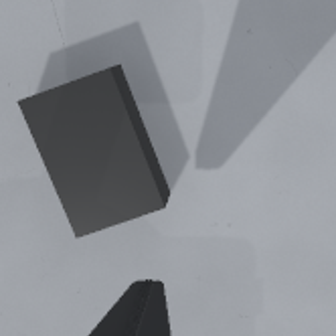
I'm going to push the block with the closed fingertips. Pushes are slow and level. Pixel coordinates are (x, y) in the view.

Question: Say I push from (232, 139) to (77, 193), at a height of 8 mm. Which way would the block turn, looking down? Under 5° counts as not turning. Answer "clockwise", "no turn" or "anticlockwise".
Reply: clockwise
